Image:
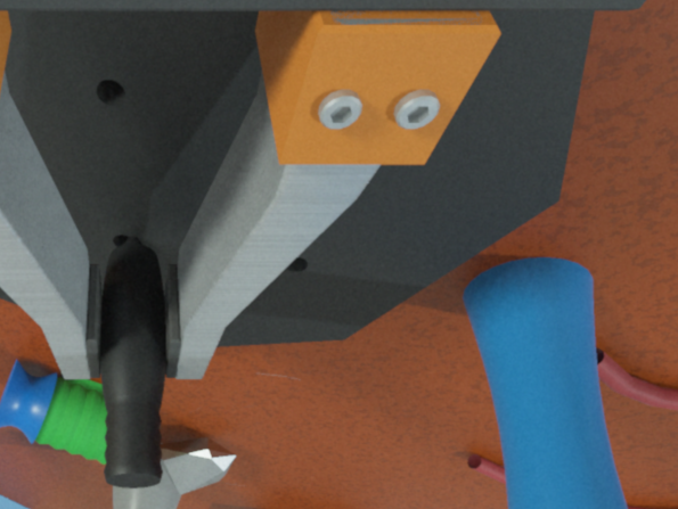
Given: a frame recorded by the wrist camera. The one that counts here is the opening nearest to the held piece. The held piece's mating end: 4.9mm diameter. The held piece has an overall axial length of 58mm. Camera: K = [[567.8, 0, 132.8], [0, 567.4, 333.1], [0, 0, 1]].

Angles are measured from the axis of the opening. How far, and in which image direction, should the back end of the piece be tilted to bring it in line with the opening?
12° to the left
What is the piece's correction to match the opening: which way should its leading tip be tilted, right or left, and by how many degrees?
Right, 12 degrees
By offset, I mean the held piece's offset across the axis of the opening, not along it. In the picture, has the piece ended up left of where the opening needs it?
No
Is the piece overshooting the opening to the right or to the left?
right
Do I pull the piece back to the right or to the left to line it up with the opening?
left
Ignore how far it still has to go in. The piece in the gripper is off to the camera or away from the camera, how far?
To the camera, 2.3 mm.
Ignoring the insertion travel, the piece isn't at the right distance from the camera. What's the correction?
Move it farther from the camera.
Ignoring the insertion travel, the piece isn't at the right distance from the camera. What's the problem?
It's too close to the camera.
